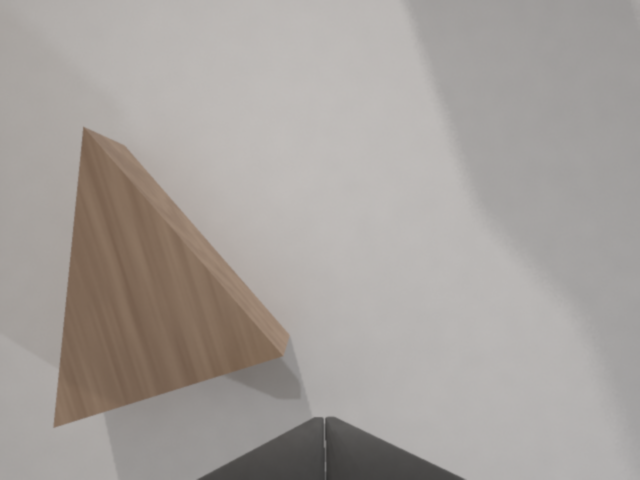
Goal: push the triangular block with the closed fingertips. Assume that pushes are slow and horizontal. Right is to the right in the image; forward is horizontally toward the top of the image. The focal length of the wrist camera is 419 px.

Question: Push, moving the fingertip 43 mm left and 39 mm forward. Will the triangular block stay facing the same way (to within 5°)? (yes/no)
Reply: no
